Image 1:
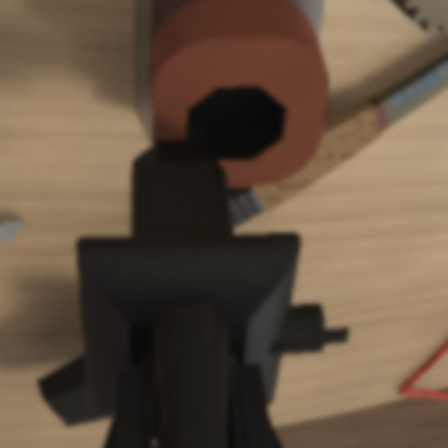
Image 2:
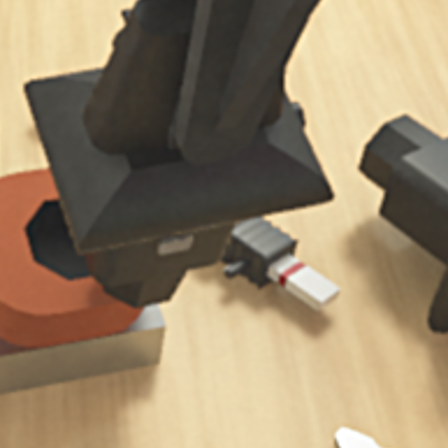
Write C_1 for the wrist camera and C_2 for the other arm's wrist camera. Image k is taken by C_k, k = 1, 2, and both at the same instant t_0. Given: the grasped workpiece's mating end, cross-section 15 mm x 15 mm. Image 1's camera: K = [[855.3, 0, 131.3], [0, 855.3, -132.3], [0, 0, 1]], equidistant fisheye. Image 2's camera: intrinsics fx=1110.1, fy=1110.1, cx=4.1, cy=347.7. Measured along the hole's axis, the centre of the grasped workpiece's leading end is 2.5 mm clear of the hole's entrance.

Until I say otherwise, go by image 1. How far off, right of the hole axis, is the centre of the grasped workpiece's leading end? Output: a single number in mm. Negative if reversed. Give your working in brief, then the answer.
Tip at (175, 170), hole at (236, 125)
Gap along the axis ≈ 2.5 mm
Pushed straight in, it lands at (174, 160)
Its miss has a component of 64.1 px left
Scale that way ≈ 5.72 px/mm
Offset = 64.1 / 5.72 = 11.2 mm
=> -11.2
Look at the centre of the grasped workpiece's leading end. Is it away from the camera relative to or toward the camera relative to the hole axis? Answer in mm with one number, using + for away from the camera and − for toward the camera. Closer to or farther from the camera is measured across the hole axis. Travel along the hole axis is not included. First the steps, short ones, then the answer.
Image 1: tip at (175, 170), hole at (236, 125)
Image 2: tip at (139, 270), hole at (74, 236)
Let g be the gap along the axis, d the offset away from image 1's camera, and s the offset to the right in image 1
s ≈ -11.2 mm
In image 1 it looks 6.6 mm out along the axis: 0.66 g + 0.75 d + 0.04 s = 6.6
In image 2 it looks 12.3 mm across the axis (right is positive): 0.83 d - 0.56 s = 12.3
Solving: g = 2.4 mm, d = 7.3 mm
=> 7.3
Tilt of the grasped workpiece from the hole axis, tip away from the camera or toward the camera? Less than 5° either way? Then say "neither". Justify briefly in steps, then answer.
Tip at (175, 170)
50 mm back along its center line: (189, 407)
If it were straight, that would be at (183, 416)
The difference has a component of 7.6 px toward the camera
At about 3.56 px/mm, that's 7.6 / 3.56 = 2.1 mm
Its rear end leans asin(2.1 / 50) = 2° that way, so its tip points away from the camera
=> neither
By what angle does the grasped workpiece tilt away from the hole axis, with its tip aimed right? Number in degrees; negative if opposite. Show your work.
Tip at (175, 170)
50 mm back along its center line: (189, 407)
If it were straight, that would be at (183, 416)
The difference has a component of 7.3 px right
At about 7.57 px/mm, that's 7.3 / 7.57 = 1.0 mm
Its rear end leans asin(1.0 / 50) = 1° that way, so its tip points left
=> -1
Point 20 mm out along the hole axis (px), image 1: (246, 207)
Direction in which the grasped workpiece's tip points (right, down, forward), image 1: [0.00, -0.36, 0.93]
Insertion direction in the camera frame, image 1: [0.01, -0.40, 0.92]
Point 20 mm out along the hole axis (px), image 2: (92, 170)
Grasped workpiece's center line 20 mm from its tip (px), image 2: (157, 205)
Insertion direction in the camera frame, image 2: [-0.08, 0.45, 0.89]
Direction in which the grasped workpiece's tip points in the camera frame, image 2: [-0.04, 0.45, 0.89]
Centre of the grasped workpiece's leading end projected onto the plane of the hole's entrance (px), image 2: (136, 278)
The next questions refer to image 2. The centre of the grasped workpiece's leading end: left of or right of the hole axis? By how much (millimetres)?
Right, 12.6 mm
